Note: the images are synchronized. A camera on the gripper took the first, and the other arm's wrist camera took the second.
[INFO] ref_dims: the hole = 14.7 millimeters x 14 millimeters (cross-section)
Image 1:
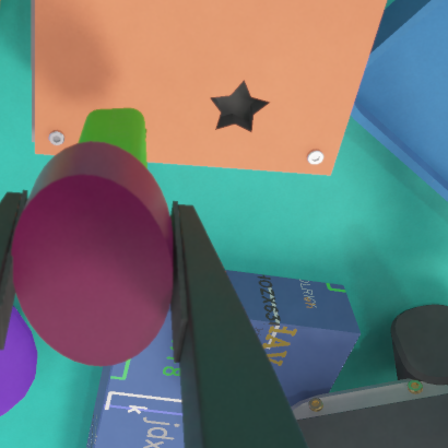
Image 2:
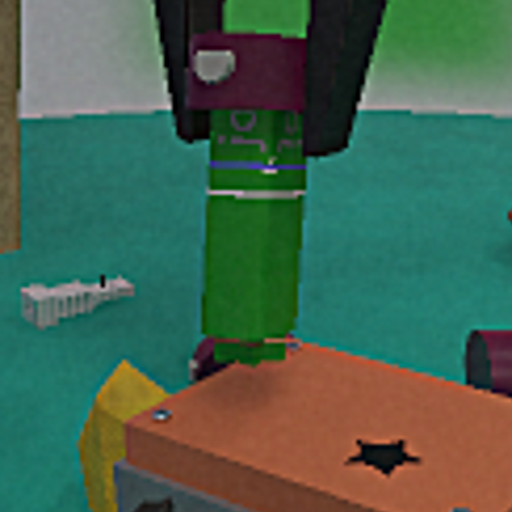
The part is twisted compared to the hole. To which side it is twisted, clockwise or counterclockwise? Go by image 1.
Counterclockwise
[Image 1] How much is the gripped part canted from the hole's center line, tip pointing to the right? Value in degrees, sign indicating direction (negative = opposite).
+2
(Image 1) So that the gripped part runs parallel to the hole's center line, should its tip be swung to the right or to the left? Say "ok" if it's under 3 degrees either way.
ok
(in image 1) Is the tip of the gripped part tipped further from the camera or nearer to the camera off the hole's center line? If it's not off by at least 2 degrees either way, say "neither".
further
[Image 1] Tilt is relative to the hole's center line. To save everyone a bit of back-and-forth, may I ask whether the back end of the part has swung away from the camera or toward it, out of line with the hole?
Toward
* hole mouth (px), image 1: [238, 108]
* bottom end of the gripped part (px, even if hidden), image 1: [118, 138]
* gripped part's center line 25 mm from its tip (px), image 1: [109, 184]
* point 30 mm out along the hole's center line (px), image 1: [255, 178]
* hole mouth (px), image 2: [383, 455]
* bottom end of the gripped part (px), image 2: [248, 358]
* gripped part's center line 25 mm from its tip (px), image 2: [255, 224]
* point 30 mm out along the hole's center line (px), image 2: [392, 297]
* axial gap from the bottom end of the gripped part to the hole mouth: 0.013 m
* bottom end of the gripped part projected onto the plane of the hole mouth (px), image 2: [249, 421]
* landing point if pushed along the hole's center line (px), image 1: [119, 110]
